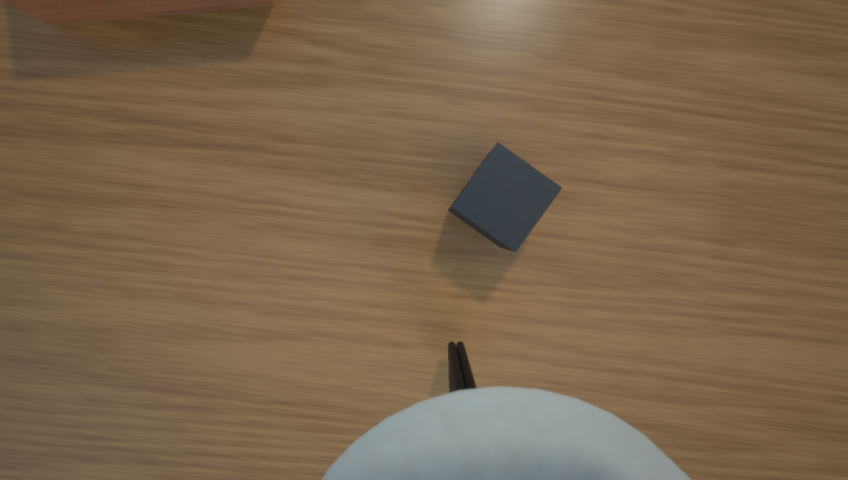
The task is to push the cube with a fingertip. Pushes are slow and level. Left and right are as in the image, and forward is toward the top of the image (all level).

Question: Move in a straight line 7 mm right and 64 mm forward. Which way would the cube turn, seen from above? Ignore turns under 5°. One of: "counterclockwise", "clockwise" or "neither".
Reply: clockwise
